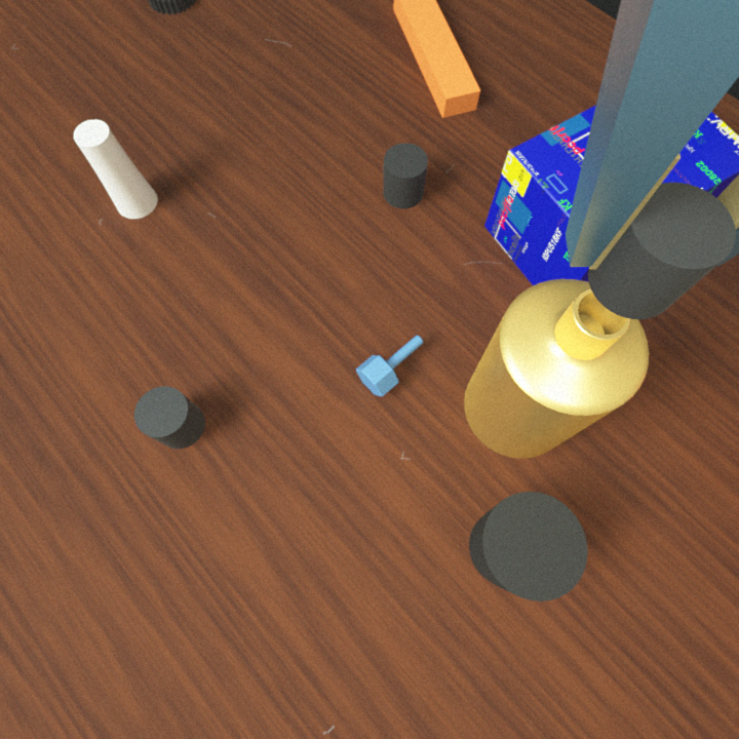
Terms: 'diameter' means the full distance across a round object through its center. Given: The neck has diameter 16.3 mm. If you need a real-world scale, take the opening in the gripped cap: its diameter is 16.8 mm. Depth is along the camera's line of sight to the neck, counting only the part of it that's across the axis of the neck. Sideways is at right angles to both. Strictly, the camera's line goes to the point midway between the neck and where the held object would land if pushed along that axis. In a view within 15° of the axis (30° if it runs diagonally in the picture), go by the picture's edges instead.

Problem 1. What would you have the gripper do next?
It's lined up and straight, so slide it straight on.
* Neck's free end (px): [602, 312]
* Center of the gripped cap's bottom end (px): [630, 281]
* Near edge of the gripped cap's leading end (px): [605, 308]
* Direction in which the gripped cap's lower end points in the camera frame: [0.00, 0.34, 0.94]
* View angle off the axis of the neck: 35 degrees
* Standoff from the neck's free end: 17.1 mm
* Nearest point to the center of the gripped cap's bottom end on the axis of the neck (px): [631, 281]
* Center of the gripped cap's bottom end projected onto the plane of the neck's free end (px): [602, 312]
